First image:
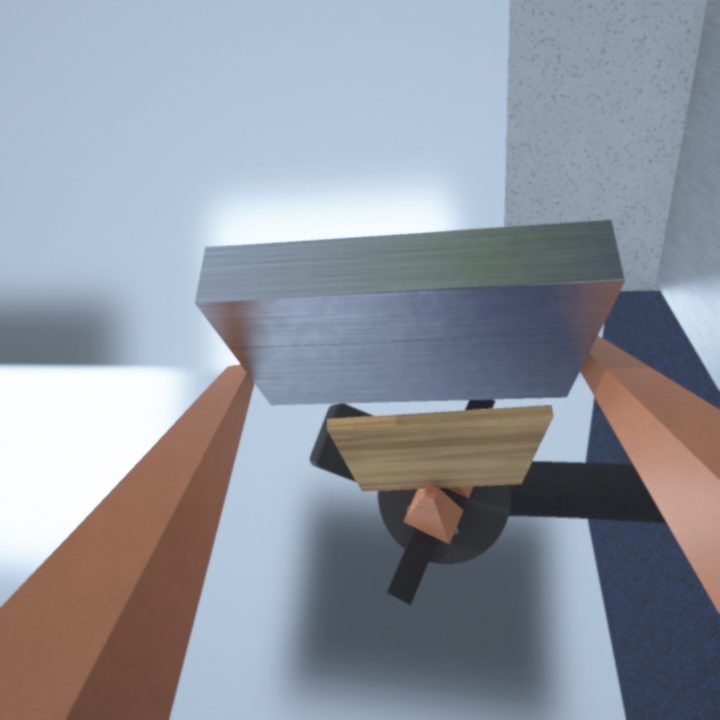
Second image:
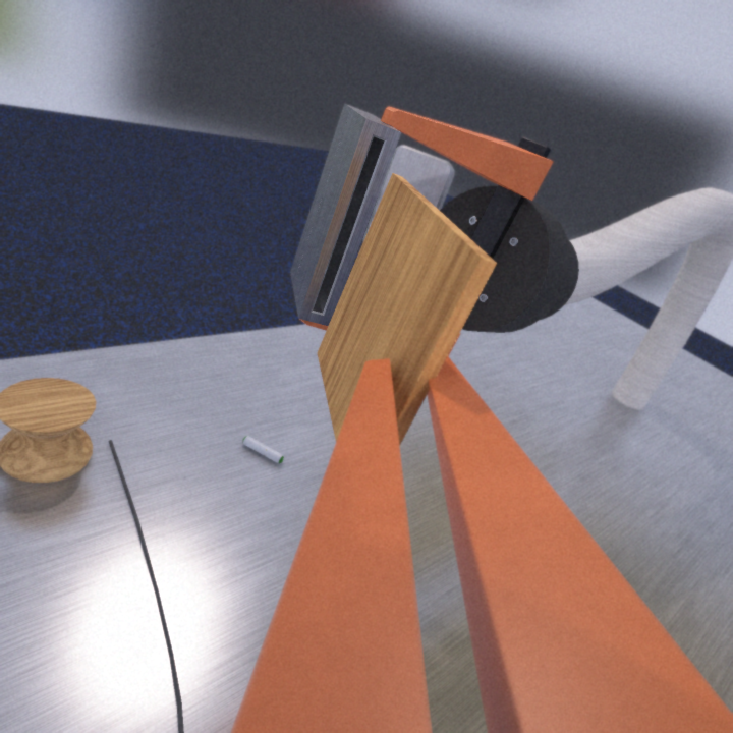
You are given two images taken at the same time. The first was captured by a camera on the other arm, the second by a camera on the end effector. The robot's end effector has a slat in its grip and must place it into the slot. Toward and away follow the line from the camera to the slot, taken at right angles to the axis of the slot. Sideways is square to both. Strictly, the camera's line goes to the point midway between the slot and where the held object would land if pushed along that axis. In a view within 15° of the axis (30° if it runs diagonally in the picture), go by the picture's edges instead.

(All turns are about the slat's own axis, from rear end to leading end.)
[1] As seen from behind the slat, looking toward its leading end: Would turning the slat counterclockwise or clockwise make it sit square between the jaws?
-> counterclockwise
